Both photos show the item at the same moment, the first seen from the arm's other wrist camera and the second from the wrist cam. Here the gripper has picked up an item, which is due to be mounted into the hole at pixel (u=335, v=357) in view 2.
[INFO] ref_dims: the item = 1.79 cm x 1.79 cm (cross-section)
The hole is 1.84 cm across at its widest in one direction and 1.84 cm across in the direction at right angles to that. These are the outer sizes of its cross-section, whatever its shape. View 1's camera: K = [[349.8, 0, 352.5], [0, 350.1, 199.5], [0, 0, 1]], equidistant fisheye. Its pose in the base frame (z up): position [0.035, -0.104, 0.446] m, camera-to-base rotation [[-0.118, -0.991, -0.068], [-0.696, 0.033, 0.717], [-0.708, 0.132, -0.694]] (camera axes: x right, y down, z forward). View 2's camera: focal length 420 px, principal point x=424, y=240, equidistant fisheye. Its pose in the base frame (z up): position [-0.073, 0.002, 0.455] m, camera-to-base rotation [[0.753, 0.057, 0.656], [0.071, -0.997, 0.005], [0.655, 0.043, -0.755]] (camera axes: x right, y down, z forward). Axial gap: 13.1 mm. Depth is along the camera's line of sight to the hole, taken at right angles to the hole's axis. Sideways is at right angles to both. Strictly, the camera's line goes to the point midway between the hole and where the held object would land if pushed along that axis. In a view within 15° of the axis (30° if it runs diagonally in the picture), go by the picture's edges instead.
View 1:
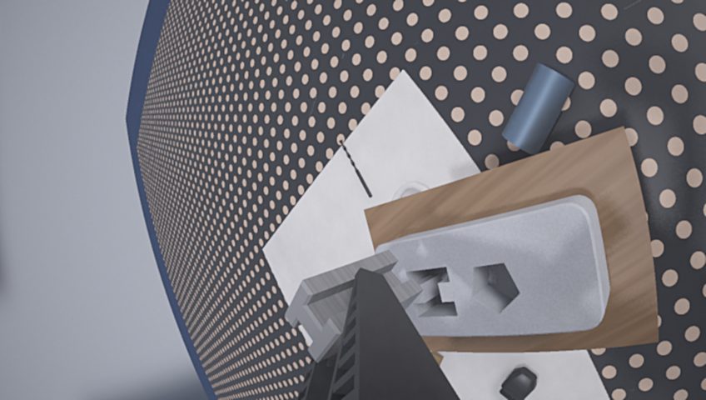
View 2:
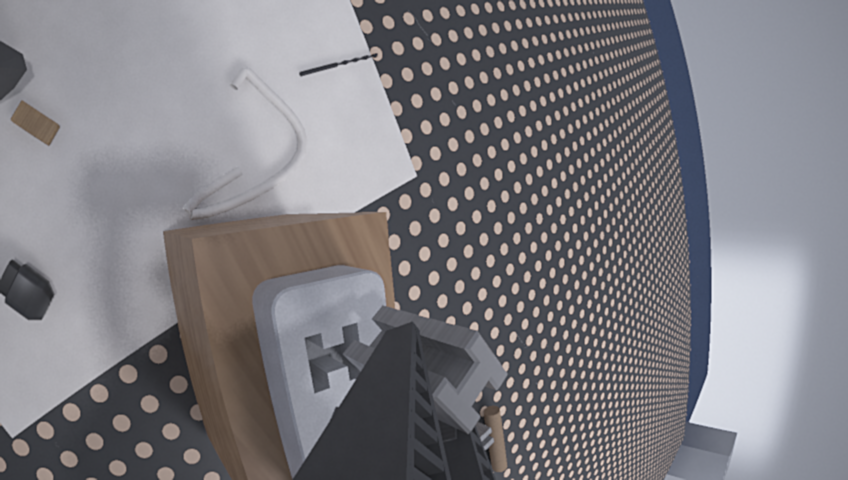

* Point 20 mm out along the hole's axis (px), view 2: x=372, y=377
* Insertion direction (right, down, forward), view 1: [0.71, -0.13, 0.69]
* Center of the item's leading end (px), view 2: x=379, y=347
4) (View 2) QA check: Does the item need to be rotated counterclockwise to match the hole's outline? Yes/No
No
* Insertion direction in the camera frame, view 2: [-0.65, -0.04, 0.75]
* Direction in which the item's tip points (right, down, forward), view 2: [-0.66, -0.04, 0.75]
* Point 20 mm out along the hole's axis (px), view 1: x=396, y=313
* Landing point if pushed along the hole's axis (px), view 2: x=355, y=337
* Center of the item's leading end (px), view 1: x=394, y=285
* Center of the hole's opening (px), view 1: x=431, y=293
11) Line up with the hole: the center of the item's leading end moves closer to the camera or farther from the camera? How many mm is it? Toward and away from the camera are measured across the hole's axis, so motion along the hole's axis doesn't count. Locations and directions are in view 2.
Closer, 3.3 mm
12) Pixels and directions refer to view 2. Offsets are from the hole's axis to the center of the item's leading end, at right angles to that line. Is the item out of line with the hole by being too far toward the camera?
No
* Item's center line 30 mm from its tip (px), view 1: x=327, y=315
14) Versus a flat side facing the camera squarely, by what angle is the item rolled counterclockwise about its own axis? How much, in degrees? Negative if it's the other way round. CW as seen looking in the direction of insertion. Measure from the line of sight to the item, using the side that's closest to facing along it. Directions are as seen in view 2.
-19
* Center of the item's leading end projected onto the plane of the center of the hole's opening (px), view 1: x=416, y=274
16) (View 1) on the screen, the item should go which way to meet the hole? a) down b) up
a
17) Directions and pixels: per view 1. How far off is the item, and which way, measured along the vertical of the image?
8.9 mm toward the top
